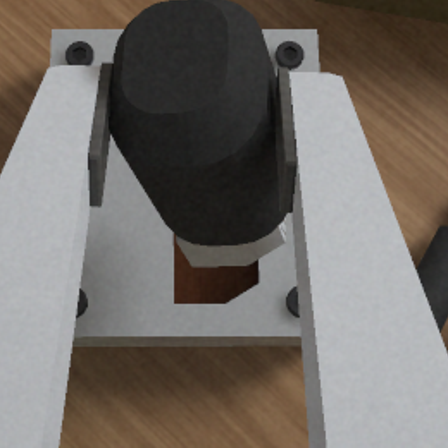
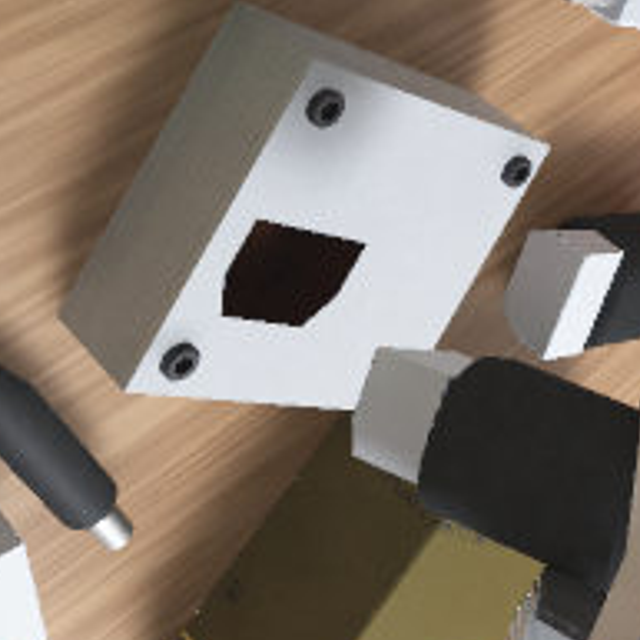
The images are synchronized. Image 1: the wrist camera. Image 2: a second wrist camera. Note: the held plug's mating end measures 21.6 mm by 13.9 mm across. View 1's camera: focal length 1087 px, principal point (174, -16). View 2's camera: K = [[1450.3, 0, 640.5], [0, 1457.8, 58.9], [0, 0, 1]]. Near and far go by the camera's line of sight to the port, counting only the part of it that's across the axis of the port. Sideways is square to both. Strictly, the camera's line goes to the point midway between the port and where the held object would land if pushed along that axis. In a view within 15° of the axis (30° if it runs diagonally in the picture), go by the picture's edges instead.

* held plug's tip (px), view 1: (240, 197)
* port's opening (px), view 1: (215, 237)
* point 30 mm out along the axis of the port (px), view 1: (224, 200)
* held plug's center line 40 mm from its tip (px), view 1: (181, 67)
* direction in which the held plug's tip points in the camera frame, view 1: [0.23, 0.56, 0.80]
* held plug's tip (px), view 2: (399, 400)
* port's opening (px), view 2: (288, 276)
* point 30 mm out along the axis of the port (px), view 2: (423, 400)
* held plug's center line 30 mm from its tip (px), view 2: (602, 487)
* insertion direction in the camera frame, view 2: [-0.71, -0.44, 0.55]
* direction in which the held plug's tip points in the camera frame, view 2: [-0.89, -0.26, 0.38]
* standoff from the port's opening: 26 mm
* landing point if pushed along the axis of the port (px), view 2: (285, 294)
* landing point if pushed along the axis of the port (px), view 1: (230, 229)
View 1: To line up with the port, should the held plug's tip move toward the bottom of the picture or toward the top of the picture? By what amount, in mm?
down, 1 mm
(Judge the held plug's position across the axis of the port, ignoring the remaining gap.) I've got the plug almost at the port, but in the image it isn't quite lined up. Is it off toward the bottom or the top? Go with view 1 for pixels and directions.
top
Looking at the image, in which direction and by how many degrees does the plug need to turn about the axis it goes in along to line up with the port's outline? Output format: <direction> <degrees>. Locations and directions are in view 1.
counterclockwise 2
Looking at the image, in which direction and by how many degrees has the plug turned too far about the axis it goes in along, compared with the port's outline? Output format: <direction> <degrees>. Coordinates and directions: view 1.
clockwise 2
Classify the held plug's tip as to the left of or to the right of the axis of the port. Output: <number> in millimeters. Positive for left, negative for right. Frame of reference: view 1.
-3
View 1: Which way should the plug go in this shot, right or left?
It should go left.
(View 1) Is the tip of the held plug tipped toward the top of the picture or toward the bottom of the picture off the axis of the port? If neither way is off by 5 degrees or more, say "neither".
down
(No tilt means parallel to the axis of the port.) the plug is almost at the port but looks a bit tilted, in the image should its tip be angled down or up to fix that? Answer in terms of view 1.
its tip should be angled up.
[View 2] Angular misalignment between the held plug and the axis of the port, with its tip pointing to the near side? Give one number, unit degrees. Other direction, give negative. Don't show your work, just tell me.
6
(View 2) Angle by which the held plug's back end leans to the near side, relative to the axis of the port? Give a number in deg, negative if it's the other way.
-6
